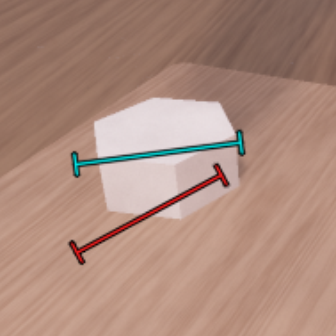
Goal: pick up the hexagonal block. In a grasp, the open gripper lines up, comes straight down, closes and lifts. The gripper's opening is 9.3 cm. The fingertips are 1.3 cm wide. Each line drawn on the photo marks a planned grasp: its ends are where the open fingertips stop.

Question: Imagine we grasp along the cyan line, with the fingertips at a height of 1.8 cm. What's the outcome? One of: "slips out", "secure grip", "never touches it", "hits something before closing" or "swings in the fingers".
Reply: secure grip
